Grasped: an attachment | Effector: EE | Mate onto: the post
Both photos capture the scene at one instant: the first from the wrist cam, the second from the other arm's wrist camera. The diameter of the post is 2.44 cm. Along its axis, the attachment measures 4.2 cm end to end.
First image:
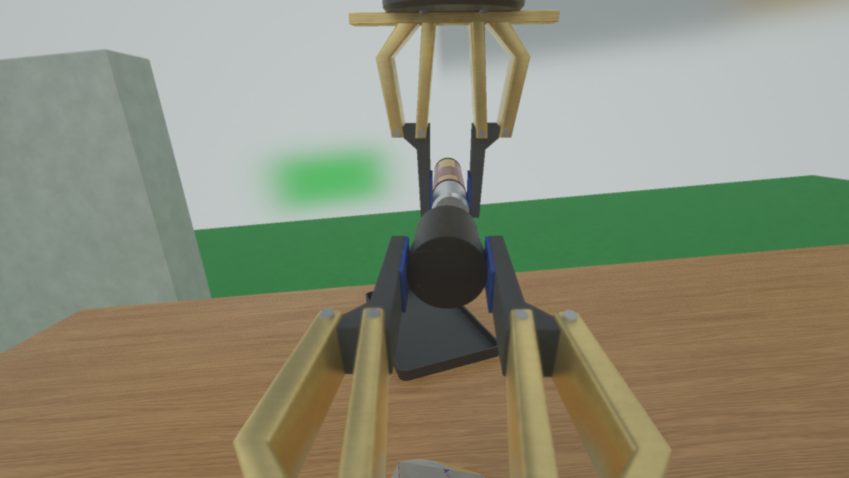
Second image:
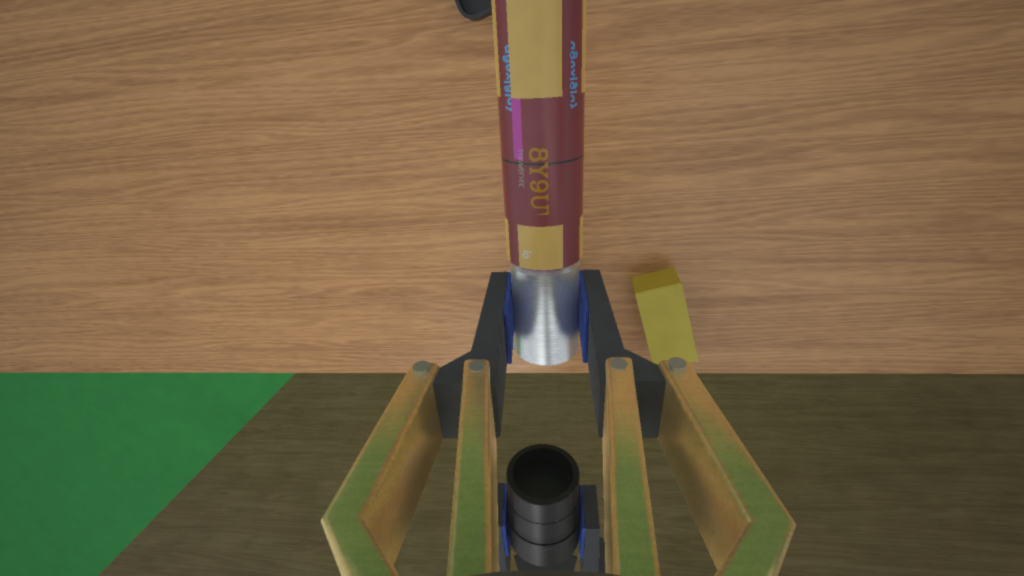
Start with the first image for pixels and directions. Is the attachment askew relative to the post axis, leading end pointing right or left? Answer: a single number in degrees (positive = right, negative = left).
1

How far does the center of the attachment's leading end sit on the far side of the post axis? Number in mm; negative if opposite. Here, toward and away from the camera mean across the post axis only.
-5.9

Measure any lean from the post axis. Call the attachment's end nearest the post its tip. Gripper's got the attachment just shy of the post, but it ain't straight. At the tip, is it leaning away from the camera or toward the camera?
Toward

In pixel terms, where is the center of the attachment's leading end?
(446, 234)

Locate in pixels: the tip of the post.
(450, 211)

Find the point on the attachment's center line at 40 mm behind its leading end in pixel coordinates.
(446, 271)

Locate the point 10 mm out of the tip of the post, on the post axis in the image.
(450, 216)

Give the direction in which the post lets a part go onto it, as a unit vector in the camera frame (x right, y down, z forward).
[0.04, -0.35, 0.94]

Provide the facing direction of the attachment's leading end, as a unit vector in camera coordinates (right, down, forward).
[0.05, -0.40, 0.92]

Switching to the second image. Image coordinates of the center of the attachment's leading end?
(542, 472)

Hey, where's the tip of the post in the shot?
(546, 350)

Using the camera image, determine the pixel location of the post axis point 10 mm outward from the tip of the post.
(547, 371)

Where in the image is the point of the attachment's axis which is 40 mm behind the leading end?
(543, 528)

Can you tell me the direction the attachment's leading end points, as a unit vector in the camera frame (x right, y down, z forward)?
[-0.04, -0.86, -0.51]

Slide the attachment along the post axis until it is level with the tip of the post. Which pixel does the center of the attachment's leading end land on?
(539, 359)

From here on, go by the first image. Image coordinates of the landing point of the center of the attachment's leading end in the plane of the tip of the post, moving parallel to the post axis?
(445, 203)

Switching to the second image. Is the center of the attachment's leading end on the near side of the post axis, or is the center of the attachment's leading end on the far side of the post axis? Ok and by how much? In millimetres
Near side, 5.7 mm

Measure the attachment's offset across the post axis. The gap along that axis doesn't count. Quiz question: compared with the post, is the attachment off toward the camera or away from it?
Toward it
